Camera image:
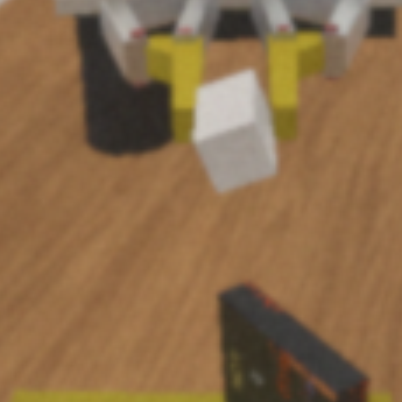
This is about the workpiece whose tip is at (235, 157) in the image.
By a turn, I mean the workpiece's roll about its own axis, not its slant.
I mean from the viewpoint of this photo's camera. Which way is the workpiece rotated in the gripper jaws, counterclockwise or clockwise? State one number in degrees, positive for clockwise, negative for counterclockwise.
-20

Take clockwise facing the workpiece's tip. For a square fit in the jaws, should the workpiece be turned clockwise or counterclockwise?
clockwise

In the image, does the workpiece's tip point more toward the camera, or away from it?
toward

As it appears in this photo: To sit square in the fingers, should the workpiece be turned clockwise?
yes

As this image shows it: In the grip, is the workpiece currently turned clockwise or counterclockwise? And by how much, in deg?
counterclockwise, 20°
